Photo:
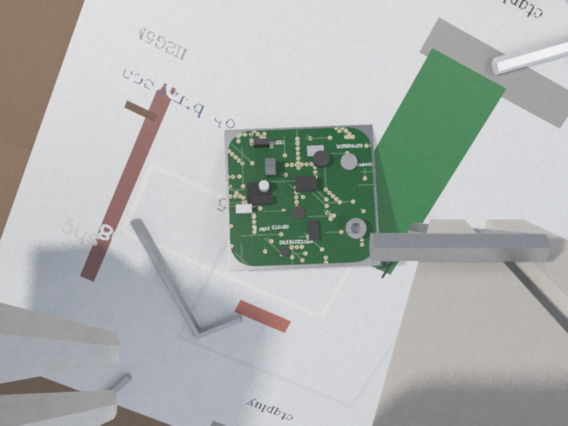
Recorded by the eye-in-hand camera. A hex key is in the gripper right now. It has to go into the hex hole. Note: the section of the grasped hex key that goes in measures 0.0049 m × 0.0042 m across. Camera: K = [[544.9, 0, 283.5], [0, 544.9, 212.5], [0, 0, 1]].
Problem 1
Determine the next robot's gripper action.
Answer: Tilt the hex key's back end 7.2° toward the top of the picture, pivoting on its tip. Twist it 2.2° anticlockwise, as seen from its back end. Move the hex key 6.3 mm to the left and 8.0 mm toward the top of the picture. Then slide it straight in.
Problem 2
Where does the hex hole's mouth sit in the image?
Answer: (356, 228)
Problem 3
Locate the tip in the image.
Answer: (415, 230)
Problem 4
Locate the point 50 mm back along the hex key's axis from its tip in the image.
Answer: (480, 240)
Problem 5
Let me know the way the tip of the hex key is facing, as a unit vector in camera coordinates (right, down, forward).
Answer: [-0.01, -0.01, 1.00]
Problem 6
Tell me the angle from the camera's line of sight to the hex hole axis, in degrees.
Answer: 9.2°
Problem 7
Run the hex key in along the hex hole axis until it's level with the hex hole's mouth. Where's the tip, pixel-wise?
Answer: (371, 246)
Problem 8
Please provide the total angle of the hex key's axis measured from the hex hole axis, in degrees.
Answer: 7.2°
